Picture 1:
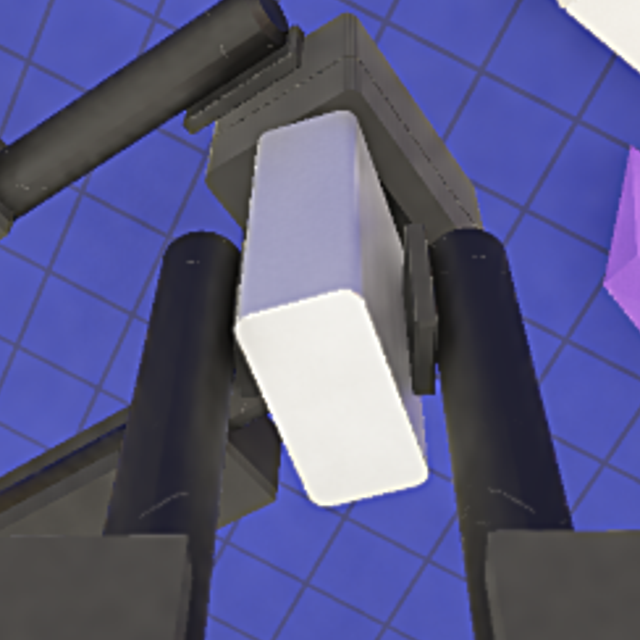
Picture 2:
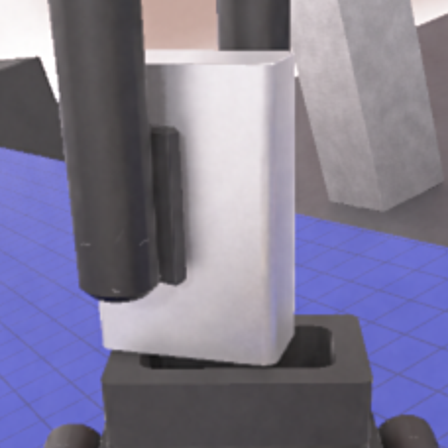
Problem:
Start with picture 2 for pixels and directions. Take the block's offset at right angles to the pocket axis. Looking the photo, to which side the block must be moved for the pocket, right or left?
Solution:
Right
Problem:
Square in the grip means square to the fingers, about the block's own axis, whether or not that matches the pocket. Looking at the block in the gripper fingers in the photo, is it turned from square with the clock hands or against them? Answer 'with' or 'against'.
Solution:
against
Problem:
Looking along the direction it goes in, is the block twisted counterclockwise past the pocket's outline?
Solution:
No.
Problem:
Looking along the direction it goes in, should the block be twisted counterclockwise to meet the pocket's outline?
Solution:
Yes.
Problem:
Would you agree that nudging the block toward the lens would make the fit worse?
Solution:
No
